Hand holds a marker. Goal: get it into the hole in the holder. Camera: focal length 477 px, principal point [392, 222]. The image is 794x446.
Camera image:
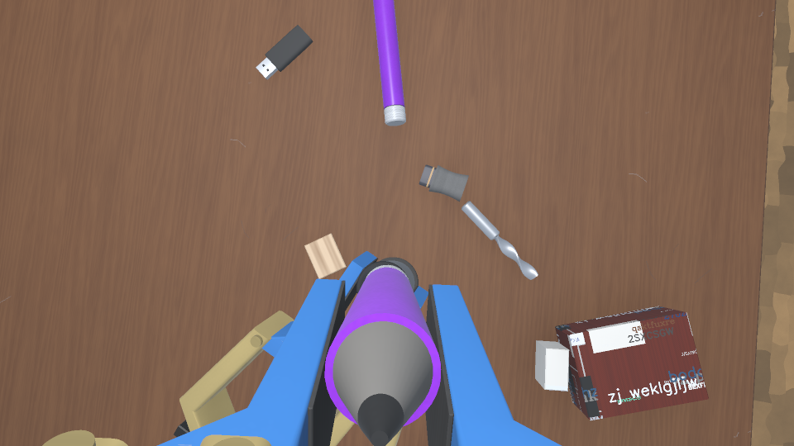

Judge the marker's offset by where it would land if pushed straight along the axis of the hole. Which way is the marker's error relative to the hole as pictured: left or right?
Right
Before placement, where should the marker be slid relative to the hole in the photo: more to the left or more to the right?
It should be slid more to the left.
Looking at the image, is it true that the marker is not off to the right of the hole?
No
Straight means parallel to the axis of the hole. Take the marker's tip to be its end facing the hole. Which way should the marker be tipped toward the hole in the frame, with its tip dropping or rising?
dropping
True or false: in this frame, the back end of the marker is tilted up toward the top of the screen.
False
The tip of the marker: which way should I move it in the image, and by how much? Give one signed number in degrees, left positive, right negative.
-5°
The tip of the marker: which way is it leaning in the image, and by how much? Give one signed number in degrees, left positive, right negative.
5°
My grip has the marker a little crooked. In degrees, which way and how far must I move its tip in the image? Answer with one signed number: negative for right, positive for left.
-5°
